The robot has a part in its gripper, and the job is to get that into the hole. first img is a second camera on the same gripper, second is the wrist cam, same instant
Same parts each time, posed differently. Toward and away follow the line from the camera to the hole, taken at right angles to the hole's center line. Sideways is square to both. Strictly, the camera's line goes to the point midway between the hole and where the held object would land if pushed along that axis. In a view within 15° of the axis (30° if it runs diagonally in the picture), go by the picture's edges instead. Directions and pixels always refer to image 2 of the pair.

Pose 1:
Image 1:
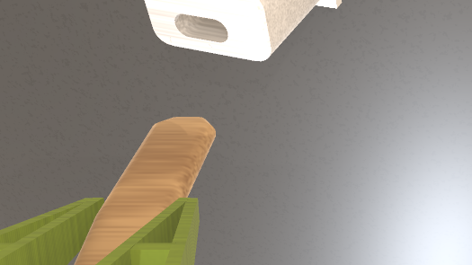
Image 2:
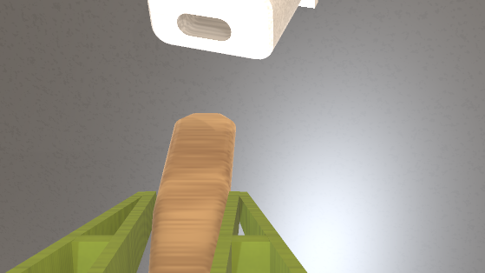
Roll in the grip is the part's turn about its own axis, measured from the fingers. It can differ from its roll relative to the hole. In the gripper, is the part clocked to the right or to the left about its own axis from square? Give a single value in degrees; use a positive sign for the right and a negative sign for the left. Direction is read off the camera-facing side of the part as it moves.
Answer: 0
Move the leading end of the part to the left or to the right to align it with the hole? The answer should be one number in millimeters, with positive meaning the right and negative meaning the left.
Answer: -15

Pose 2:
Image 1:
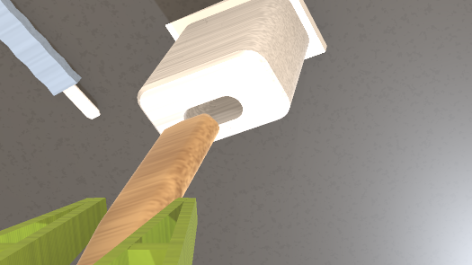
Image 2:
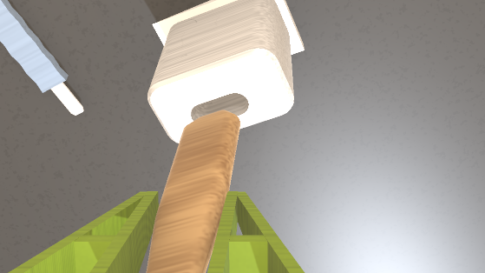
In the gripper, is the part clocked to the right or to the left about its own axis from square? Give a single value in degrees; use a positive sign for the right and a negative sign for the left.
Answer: -23
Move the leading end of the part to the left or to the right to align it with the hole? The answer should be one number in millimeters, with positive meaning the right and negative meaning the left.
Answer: 1

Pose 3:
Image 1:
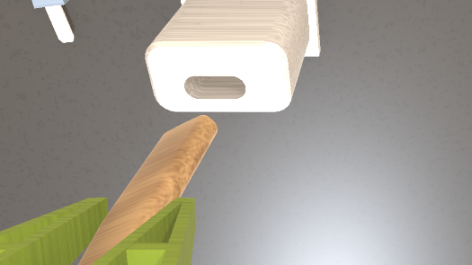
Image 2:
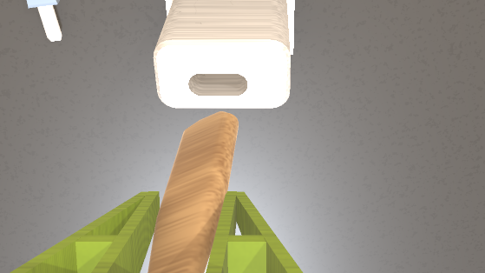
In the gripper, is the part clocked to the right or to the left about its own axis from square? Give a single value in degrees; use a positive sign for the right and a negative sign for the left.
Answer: -28
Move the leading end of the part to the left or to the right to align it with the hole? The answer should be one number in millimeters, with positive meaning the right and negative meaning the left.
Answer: 0

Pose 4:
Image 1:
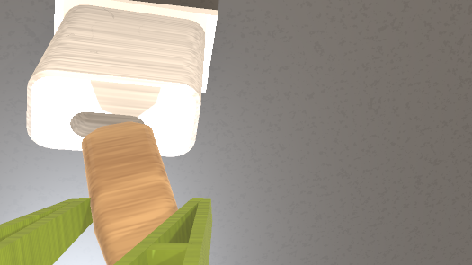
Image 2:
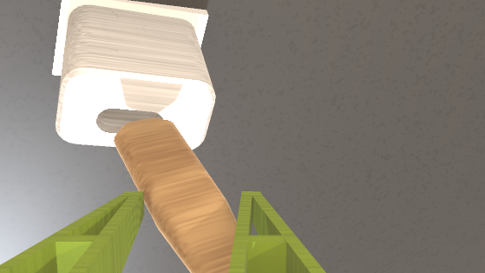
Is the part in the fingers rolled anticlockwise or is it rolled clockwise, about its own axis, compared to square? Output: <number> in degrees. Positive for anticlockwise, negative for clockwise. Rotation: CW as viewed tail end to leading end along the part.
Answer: -6
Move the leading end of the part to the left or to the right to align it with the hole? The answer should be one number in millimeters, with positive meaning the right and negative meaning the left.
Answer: -2
